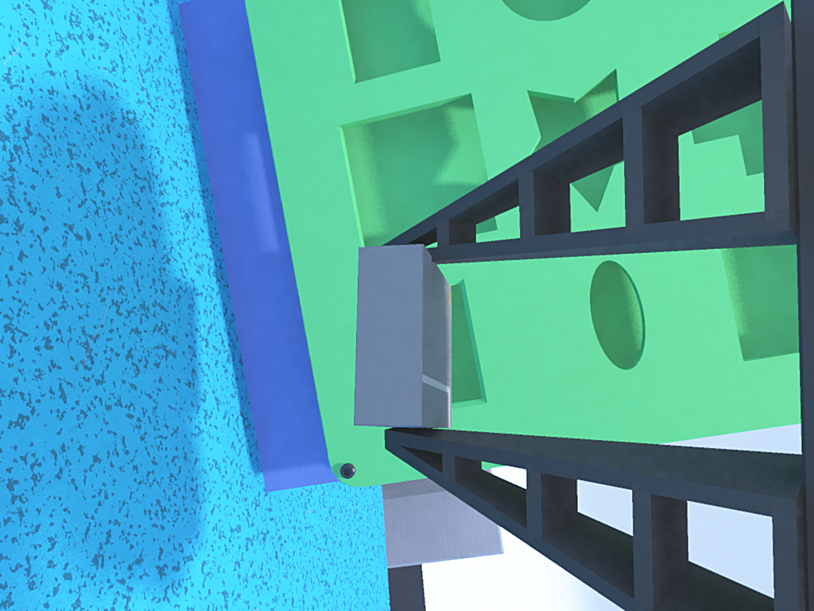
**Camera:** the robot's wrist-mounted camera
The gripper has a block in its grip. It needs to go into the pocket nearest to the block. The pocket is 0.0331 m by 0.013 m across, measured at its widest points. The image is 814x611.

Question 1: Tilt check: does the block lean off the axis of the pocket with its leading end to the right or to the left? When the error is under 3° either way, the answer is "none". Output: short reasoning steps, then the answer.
Leading end at (425, 356)
30 mm back along its center line: (396, 338)
If it were straight, that would be at (401, 370)
The difference has a component of 5.4 px to the left
At about 5.29 px/mm, that's 5.4 / 5.29 = 1.0 mm
Its back end leans asin(1.0 / 30) = 2° that way, so its leading end points to the right
Final answer: none
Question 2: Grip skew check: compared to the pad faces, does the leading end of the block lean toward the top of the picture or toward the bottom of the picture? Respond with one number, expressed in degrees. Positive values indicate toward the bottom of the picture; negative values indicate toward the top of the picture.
11
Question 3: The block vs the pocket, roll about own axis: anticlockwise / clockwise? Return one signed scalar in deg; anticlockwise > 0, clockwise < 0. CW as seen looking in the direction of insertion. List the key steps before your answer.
Across its leading end, its midline runs from (424, 427) to (425, 288)
Matched to the pocket, that would run from (436, 427) to (414, 289)
So it's rolled about 9° clockwise
Final answer: -9
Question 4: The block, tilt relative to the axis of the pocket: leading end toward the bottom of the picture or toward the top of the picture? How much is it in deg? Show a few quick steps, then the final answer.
Leading end at (425, 356)
30 mm back along its center line: (396, 338)
If it were straight, that would be at (401, 370)
The difference has a component of 31.6 px toward the top of the picture
At about 5.38 px/mm, that's 31.6 / 5.38 = 5.9 mm
Its back end leans asin(5.9 / 30) = 11° that way, so its leading end points toward the bottom of the picture
Final answer: down, 11°
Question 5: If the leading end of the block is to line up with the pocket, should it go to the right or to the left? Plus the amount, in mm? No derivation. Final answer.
right, 1.4 mm
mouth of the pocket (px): (448, 345)
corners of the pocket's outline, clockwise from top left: (415, 292), (460, 283), (482, 399), (436, 406)
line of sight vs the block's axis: 12°
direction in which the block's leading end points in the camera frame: [0.20, 0.19, 0.96]
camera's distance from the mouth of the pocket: 18.6 cm
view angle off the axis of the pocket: 7°
